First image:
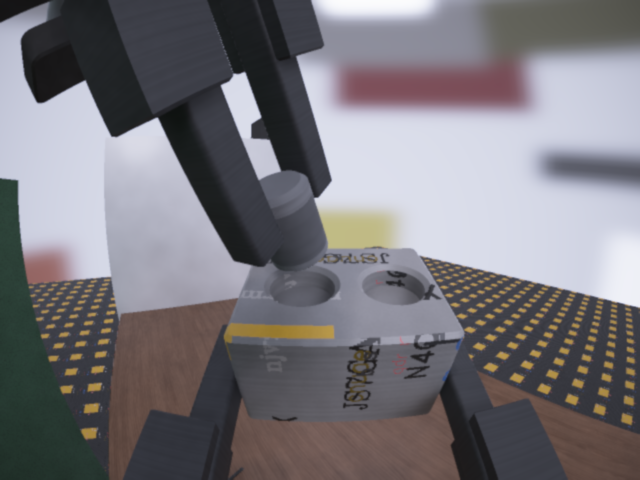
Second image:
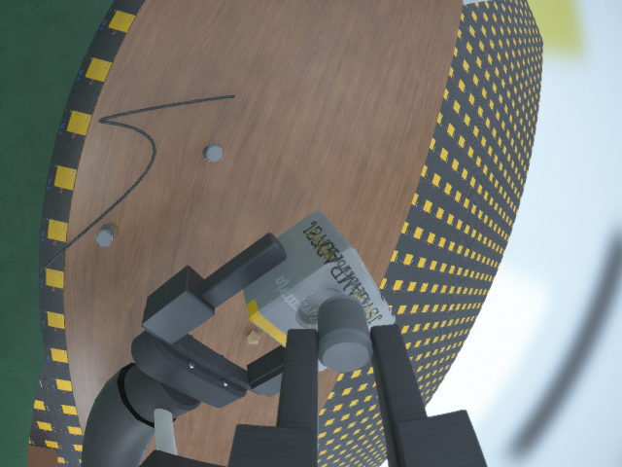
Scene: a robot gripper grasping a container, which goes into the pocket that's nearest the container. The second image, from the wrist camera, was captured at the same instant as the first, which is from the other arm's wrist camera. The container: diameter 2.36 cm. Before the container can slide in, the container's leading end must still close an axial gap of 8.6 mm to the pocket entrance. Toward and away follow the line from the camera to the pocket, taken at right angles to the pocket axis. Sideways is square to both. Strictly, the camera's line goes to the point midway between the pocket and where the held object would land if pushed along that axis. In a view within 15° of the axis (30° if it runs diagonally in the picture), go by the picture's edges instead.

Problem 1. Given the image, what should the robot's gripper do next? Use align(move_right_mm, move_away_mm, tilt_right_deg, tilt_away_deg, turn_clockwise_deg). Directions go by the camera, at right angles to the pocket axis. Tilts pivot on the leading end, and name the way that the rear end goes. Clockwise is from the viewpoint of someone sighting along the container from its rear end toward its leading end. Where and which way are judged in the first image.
align(0.2, -8.7, 16, 13, 0)
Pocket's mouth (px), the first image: (302, 283)
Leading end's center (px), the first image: (300, 253)
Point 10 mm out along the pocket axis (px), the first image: (301, 260)
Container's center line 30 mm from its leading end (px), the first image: (275, 189)
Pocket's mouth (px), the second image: (321, 310)
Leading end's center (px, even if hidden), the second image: (341, 310)
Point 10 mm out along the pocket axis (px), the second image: (328, 323)
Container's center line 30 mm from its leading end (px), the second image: (345, 354)
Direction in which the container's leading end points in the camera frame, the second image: [0.02, -0.40, 0.92]
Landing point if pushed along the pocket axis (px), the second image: (334, 300)
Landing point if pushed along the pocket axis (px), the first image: (301, 271)
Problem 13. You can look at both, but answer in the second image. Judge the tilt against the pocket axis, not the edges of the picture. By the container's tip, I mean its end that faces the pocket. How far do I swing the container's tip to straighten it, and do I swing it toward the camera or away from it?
13°, toward the camera
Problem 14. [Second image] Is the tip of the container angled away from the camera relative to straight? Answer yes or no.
yes
